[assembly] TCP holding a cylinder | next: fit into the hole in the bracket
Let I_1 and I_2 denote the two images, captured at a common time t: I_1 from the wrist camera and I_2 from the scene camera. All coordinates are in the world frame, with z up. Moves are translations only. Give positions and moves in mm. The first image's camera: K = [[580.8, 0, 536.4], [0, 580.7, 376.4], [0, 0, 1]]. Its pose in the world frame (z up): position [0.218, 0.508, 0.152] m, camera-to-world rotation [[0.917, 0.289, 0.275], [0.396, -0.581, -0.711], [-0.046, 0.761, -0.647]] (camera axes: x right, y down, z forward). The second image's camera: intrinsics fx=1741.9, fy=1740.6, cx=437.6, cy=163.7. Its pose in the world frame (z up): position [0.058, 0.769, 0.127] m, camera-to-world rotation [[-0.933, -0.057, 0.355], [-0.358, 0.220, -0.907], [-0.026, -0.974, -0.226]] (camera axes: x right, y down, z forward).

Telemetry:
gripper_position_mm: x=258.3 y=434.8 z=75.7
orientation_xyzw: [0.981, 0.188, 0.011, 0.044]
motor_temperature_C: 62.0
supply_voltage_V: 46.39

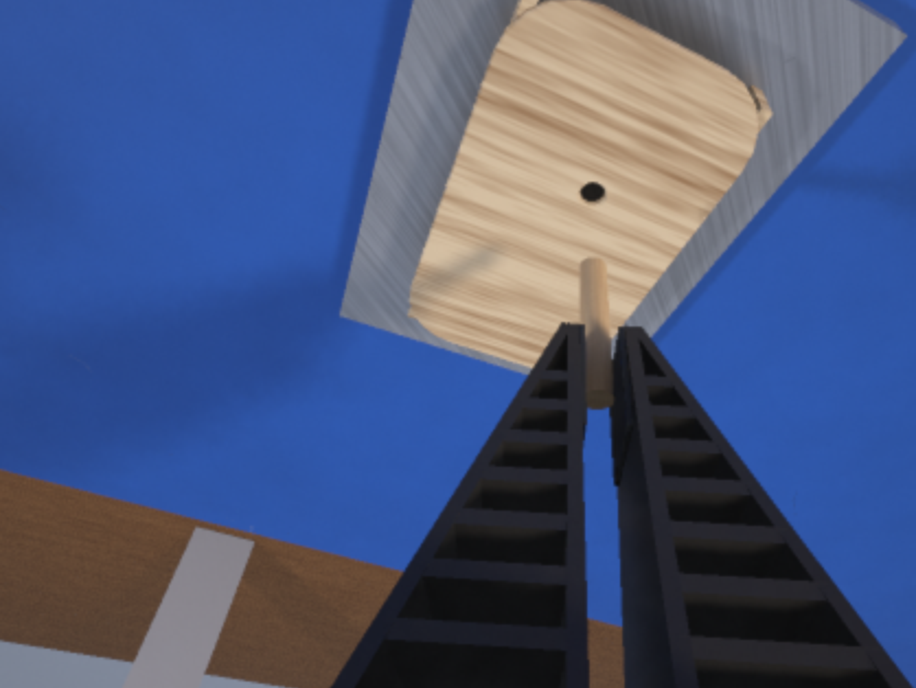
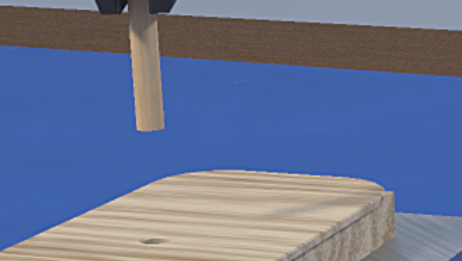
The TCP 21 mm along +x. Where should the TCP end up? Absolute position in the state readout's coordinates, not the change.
x=279.3 y=434.8 z=75.7
